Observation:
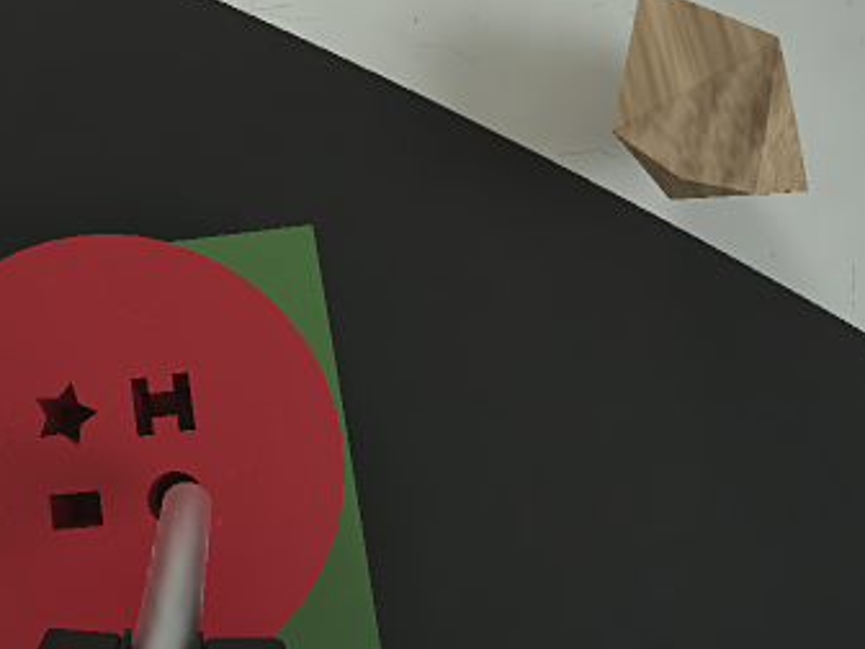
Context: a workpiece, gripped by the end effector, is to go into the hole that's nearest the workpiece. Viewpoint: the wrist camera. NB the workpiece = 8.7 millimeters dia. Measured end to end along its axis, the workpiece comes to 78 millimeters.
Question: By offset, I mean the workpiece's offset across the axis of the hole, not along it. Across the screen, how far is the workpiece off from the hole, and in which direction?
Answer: 2.5 mm to the right
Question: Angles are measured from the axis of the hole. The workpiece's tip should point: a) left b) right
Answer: a
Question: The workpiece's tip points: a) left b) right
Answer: b
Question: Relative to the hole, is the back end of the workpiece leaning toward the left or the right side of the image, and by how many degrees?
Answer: Toward the left side, 3.0 degrees
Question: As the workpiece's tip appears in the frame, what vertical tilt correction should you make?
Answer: Tip tilted down
